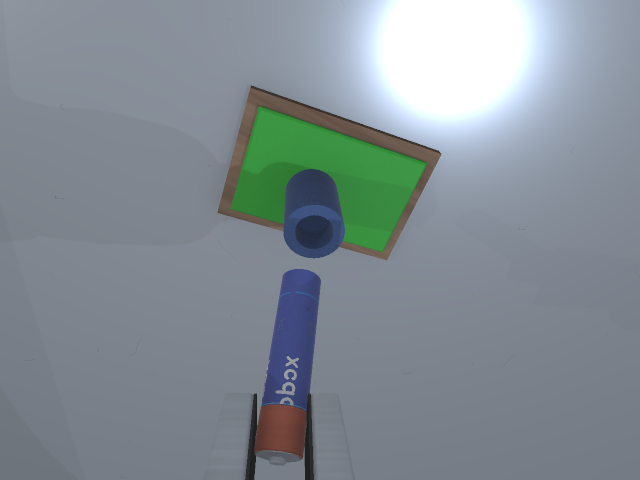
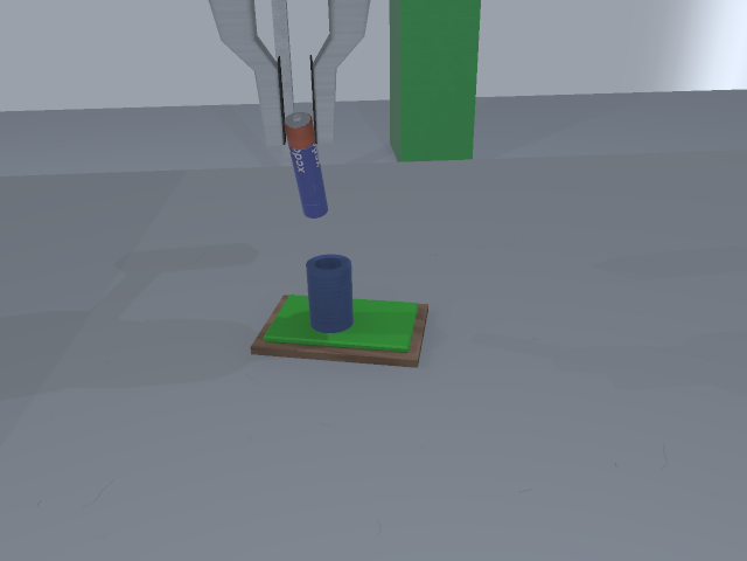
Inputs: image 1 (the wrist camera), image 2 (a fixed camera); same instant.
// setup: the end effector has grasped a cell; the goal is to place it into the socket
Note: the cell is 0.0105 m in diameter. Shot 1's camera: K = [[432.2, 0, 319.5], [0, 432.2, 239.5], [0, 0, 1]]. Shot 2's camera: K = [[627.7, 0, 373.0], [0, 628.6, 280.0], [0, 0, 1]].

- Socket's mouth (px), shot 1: (314, 232)
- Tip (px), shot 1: (301, 278)
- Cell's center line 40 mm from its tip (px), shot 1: (280, 436)
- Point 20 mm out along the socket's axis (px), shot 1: (316, 268)
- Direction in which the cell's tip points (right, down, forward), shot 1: [0.09, -0.79, 0.61]
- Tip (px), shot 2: (315, 210)
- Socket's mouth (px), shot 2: (328, 263)
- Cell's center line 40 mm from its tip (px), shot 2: (299, 128)
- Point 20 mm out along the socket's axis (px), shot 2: (326, 219)
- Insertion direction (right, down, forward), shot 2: [0.02, 0.90, 0.44]
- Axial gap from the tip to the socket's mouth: 24.5 mm
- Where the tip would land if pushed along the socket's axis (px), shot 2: (319, 264)
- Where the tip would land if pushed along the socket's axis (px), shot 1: (300, 233)

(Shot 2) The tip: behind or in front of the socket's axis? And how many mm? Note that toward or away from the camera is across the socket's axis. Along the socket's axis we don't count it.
In front, 0.5 mm

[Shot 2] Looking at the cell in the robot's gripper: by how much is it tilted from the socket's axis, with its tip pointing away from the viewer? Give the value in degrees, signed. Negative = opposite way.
21.7

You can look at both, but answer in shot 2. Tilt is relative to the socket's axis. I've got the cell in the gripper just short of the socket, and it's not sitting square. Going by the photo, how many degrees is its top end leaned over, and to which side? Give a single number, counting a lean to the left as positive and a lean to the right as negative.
5.9°
